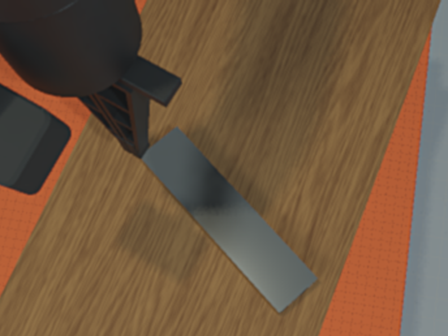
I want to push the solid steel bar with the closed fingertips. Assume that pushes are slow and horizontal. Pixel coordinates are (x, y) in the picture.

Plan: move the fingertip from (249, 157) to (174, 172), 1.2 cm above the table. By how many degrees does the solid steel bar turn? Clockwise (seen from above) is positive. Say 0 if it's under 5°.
-18

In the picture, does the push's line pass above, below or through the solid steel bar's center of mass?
Above it

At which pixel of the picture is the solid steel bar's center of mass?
(226, 219)

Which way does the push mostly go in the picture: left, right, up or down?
left
